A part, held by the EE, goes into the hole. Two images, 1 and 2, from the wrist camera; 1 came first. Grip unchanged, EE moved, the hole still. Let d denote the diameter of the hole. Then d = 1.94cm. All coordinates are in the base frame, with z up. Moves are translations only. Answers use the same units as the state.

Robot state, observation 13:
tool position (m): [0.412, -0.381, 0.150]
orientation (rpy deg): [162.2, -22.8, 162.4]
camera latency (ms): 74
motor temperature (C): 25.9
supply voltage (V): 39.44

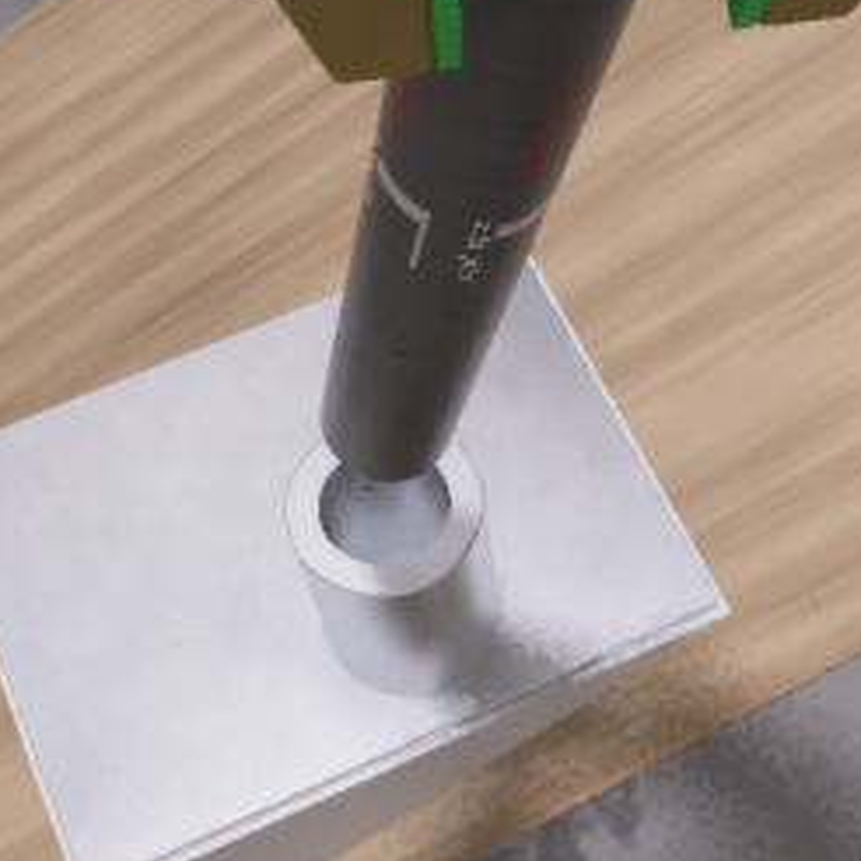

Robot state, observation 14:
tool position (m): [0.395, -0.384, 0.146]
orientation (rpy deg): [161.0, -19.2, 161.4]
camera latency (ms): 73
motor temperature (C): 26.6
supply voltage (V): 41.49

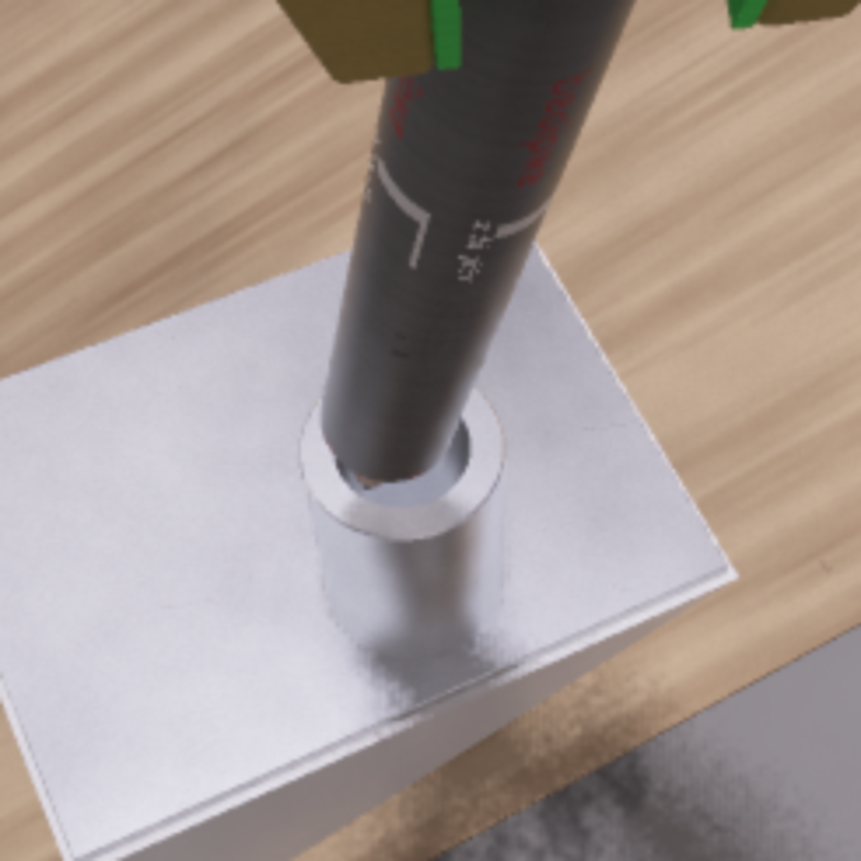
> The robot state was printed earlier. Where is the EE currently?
[0.395, -0.384, 0.146]
